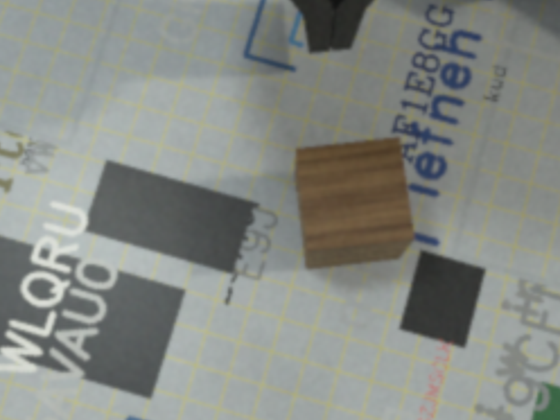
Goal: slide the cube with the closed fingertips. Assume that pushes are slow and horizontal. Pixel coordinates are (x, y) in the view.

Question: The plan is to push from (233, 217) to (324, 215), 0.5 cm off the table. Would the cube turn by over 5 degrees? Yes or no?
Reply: No
